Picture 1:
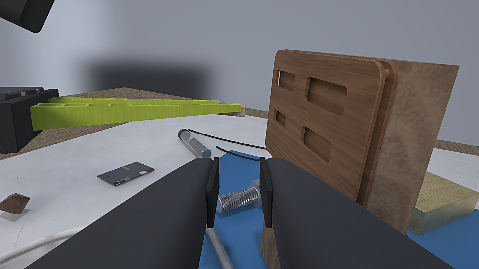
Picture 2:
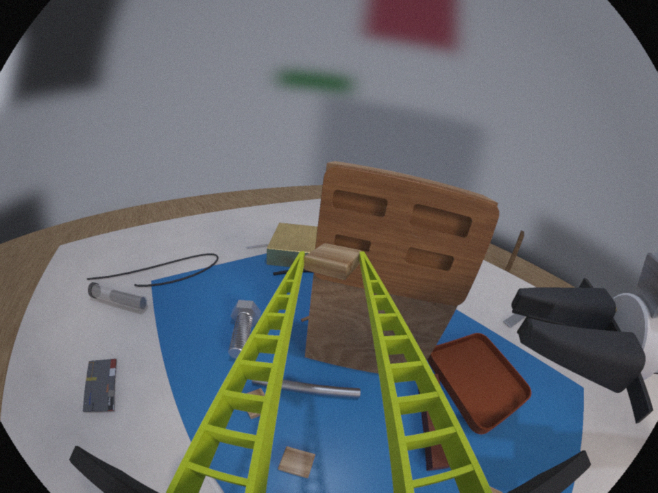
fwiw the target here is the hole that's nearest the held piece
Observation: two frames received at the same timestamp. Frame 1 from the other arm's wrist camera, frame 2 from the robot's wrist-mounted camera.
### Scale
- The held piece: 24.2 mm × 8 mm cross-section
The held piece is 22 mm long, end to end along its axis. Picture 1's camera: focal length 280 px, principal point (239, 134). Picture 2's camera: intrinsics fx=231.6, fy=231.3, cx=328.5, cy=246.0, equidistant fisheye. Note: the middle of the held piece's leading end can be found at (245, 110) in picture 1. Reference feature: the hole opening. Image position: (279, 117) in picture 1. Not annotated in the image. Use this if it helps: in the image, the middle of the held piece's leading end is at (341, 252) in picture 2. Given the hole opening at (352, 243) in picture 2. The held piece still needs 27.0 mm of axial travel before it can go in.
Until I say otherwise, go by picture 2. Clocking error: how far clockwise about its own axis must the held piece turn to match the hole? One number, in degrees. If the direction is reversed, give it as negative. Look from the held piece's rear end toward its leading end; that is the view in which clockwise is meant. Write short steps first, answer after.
Across its leading end, its midline runs from (323, 249) to (361, 257)
Matched to the hole, that would run from (323, 246) to (361, 259)
So it's rolled about 7° anticlockwise
=> 7

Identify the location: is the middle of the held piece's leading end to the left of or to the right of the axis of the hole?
left

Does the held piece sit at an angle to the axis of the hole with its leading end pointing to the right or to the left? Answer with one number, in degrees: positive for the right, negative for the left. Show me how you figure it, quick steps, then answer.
Leading end at (341, 252)
20 mm back along its center line: (325, 266)
If it were straight, that would be at (335, 269)
The difference has a component of 10.2 px to the left
At about 1.98 px/mm, that's 10.2 / 1.98 = 5.2 mm
Its rear end leans asin(5.2 / 20) = 15° that way, so its leading end points to the right
=> 15

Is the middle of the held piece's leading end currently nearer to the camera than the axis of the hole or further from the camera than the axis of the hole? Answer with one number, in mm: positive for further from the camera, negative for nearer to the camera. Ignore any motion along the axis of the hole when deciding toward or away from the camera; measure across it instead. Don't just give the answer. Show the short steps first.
Picture 2: leading end at (341, 252), hole at (352, 243)
Picture 1: leading end at (245, 110), hole at (279, 117)
Let g be the gap along the axis, d the offset away from picture 2's camera, and s the offset to the right in picture 2
s ≈ -4.2 mm
In picture 2 it looks 7.0 mm out along the axis: 0.4 g + 0.92 d + 0.03 s = 7.0
In picture 1 it looks 25.8 mm out along the axis: 0.93 g + 0.15 d - 0.35 s = 25.8
Solving: g = 26.8 mm, d = -3.9 mm
=> -3.9

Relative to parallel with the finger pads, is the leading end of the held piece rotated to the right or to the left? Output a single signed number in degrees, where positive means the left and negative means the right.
-26
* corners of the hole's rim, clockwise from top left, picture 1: (274, 108), (286, 116), (285, 128), (273, 119)
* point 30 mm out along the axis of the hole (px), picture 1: (242, 117)
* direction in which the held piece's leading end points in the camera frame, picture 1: [1.00, 0.10, 0.00]
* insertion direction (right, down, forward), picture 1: [0.97, 0.00, 0.25]
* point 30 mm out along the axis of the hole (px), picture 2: (345, 263)
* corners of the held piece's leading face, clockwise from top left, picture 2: (323, 242), (362, 250), (361, 263), (323, 255)
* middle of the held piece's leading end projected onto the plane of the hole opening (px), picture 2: (348, 236)
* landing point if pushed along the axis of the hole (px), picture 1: (278, 110)
